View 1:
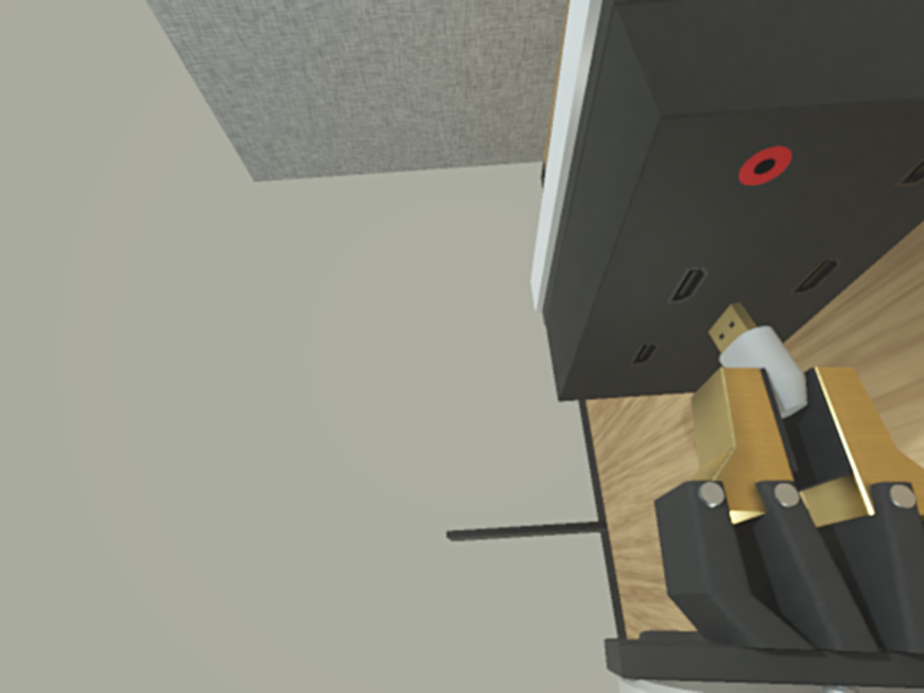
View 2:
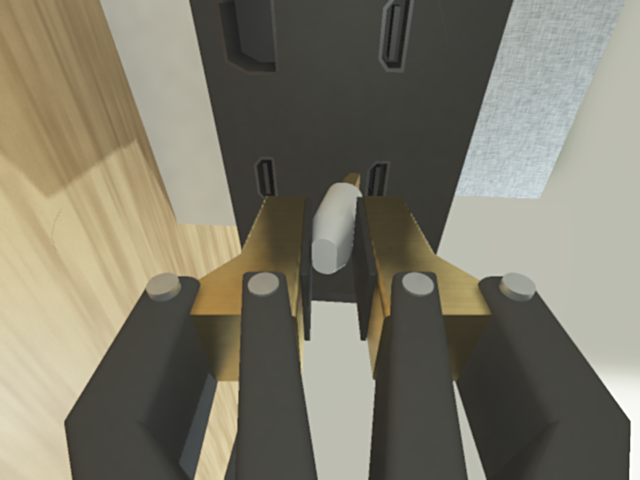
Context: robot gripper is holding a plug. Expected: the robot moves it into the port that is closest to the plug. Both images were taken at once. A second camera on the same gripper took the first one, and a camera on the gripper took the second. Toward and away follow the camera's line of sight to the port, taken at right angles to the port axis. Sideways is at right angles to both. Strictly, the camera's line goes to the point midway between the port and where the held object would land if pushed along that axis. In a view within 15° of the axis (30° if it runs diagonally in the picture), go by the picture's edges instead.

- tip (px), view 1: (726, 316)
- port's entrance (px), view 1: (688, 285)
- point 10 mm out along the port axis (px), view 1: (698, 314)
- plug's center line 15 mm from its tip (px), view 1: (755, 361)
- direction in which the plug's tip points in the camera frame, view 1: [-0.26, -0.84, 0.47]
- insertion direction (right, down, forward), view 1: [-0.05, -0.88, 0.48]
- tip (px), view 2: (351, 193)
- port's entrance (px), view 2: (376, 184)
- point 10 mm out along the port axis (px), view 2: (378, 200)
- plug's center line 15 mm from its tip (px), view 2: (339, 221)
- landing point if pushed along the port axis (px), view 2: (351, 178)
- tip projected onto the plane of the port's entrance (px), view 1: (714, 287)
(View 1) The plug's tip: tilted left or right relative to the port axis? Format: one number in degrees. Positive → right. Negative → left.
-10
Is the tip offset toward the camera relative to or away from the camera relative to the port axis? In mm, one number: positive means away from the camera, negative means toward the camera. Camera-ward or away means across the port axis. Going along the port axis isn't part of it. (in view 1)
6.0
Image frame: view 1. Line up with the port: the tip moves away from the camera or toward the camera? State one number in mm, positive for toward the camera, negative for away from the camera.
6.0
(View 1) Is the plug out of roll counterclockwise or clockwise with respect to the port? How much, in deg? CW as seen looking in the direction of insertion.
0 degrees
